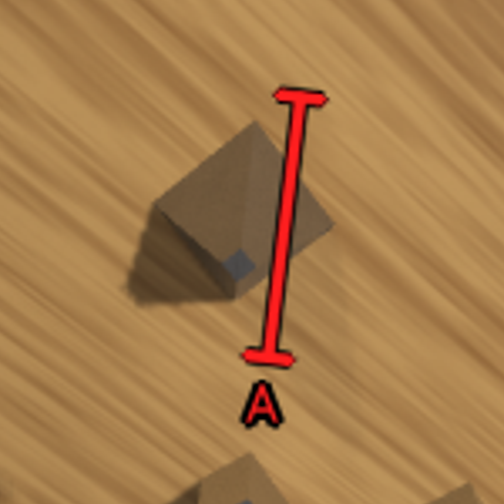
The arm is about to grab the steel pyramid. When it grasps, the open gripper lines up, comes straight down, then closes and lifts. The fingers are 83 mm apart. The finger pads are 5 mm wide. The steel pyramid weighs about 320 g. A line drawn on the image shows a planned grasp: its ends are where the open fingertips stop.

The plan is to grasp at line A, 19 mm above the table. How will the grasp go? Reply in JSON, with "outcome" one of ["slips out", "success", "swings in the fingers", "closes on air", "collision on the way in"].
{"outcome": "slips out"}
